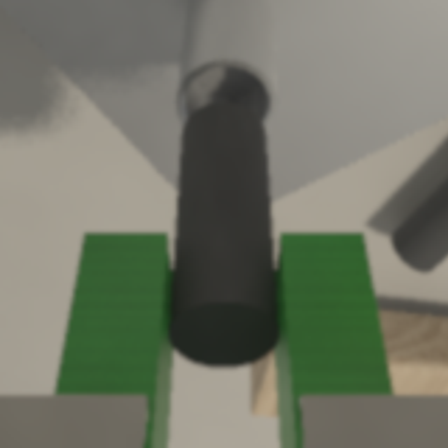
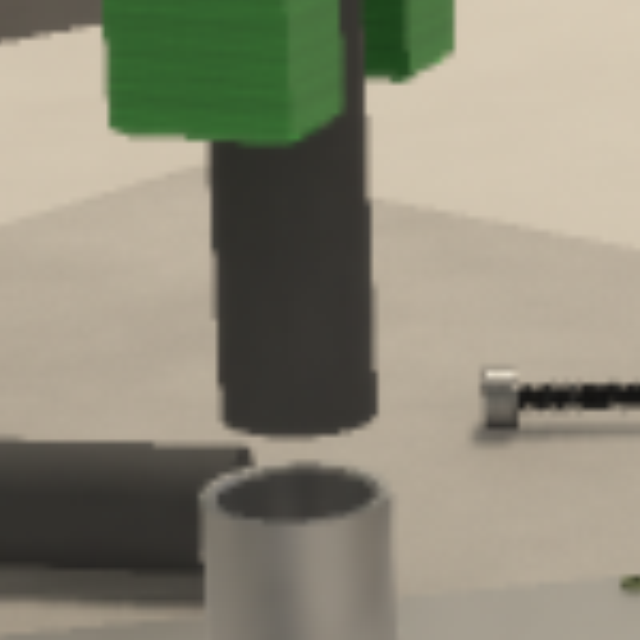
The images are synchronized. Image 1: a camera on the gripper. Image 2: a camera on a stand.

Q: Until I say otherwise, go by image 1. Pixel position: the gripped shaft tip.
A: (224, 138)
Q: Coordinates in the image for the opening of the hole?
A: (226, 106)
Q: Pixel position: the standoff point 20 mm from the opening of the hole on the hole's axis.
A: (224, 164)
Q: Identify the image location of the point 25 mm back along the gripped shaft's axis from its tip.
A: (224, 220)
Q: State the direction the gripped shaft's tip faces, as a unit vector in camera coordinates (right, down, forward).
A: [0.00, -0.78, 0.63]
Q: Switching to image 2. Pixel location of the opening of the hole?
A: (295, 492)
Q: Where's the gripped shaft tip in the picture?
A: (298, 414)
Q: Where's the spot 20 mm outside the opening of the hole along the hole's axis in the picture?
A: (286, 331)
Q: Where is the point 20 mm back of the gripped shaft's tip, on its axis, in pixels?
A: (291, 250)
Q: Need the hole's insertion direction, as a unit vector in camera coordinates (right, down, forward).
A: [0.10, 0.96, 0.28]
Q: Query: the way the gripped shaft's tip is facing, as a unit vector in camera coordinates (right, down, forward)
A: [0.09, 0.96, 0.26]
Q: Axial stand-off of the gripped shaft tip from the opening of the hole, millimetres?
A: 10 mm
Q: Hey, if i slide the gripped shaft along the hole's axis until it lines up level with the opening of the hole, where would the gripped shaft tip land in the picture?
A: (303, 494)
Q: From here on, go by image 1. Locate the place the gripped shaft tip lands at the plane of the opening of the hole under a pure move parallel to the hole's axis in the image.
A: (224, 111)
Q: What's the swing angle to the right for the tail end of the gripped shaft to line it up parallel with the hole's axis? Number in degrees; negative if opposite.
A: -1
